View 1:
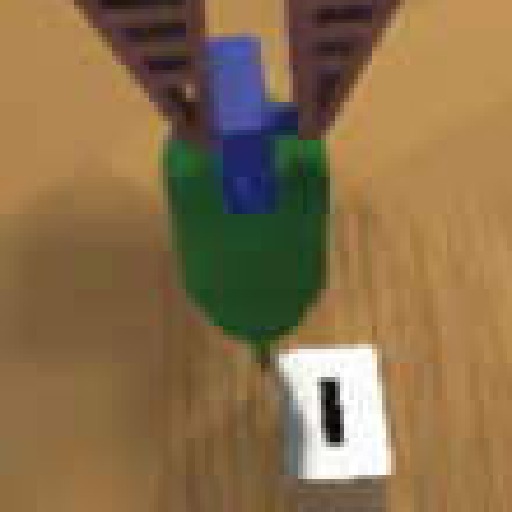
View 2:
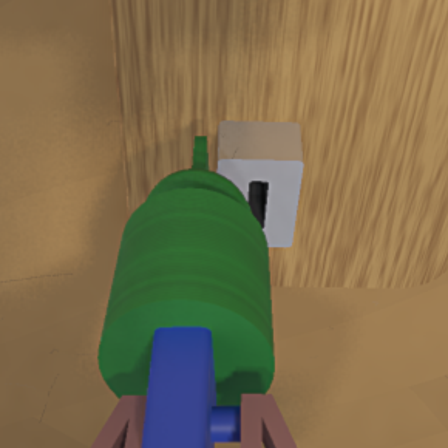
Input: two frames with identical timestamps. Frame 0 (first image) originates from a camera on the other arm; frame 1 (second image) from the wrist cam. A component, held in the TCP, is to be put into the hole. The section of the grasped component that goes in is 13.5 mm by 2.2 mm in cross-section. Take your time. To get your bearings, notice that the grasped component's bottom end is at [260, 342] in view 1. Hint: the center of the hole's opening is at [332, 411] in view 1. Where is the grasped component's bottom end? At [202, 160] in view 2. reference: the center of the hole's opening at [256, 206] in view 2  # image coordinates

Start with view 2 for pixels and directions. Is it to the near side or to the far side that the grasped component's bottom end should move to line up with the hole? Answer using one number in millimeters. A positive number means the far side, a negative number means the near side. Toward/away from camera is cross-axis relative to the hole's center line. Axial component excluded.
15.0

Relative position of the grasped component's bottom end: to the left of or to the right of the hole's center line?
left

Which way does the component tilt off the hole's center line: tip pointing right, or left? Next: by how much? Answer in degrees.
right, 1°
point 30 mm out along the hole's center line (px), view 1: [329, 271]
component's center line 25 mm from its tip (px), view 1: [250, 227]
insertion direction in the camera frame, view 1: [-0.02, 0.70, 0.71]
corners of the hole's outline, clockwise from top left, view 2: [249, 180], [269, 181], [264, 229], [245, 229]
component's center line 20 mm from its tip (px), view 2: [195, 259]
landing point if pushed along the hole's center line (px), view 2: [203, 153]
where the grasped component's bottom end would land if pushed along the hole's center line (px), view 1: [261, 349]
